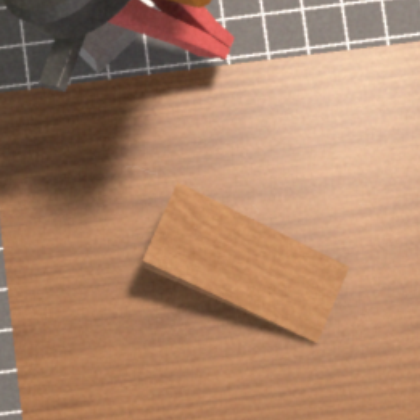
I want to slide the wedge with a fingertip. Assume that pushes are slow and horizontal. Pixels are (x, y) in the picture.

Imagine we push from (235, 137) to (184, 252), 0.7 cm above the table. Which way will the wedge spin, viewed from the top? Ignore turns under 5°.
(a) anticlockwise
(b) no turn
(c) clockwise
a
